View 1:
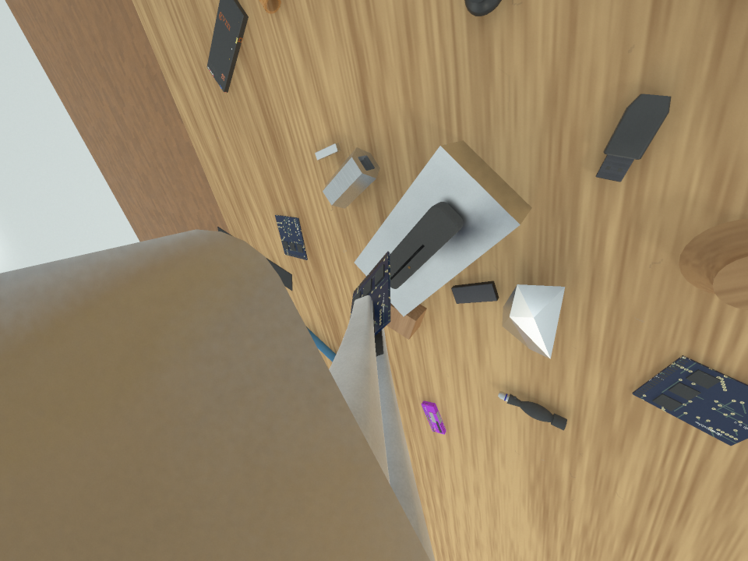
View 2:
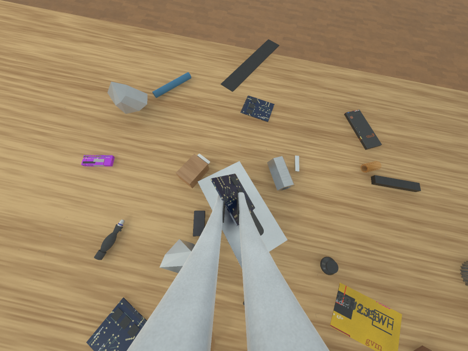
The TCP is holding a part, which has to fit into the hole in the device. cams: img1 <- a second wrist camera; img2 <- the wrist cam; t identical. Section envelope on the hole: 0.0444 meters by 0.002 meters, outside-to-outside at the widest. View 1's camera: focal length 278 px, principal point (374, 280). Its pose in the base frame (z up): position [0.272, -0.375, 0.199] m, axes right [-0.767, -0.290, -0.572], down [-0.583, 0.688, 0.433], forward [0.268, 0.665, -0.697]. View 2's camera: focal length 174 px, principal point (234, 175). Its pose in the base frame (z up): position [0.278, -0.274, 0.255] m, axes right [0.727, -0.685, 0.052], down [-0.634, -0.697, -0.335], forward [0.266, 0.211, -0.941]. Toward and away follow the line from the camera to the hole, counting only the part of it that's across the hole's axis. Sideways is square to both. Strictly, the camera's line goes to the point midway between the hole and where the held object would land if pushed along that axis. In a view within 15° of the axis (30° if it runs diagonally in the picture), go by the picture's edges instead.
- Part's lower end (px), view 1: (370, 273)
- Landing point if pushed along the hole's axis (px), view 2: (241, 197)
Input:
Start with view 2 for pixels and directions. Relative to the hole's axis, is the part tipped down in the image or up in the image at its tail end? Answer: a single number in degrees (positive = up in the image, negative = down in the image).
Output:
-23
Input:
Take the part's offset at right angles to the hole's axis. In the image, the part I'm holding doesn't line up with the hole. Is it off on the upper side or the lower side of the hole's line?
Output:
upper
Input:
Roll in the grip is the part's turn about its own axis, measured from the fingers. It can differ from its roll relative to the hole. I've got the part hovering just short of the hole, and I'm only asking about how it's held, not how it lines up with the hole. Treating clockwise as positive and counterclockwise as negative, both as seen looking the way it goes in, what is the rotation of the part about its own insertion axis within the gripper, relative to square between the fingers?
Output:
-33°
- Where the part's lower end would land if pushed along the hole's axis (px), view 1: (395, 255)
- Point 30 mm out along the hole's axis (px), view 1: (383, 281)
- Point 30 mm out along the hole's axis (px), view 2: (237, 196)
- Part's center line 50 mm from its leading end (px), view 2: (226, 200)
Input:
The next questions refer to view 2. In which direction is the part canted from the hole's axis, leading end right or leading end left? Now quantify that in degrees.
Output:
Right, 24 degrees
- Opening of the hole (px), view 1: (405, 263)
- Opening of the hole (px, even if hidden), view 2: (235, 201)
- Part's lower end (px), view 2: (244, 190)
